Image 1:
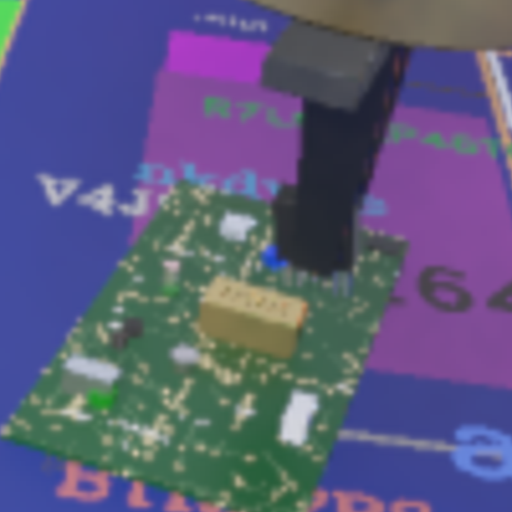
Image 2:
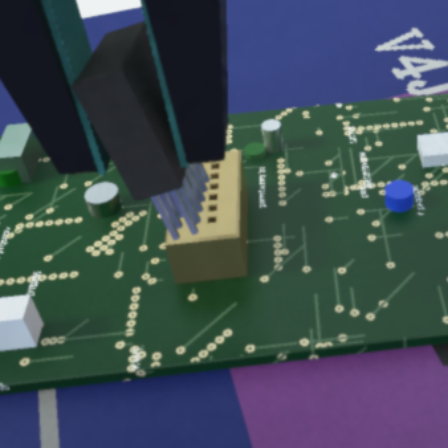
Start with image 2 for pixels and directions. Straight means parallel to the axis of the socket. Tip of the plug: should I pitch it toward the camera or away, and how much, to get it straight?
Away, 11.6°
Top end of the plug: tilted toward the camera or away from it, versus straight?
Away
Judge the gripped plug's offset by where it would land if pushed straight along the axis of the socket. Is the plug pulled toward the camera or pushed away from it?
pulled
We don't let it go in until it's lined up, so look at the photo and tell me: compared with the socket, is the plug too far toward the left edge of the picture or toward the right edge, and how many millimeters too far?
Toward the left edge, 2.2 mm
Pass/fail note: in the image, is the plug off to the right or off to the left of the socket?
Off to the left
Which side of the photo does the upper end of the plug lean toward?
The left.
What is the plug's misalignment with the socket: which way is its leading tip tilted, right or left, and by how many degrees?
Right, 11.7 degrees
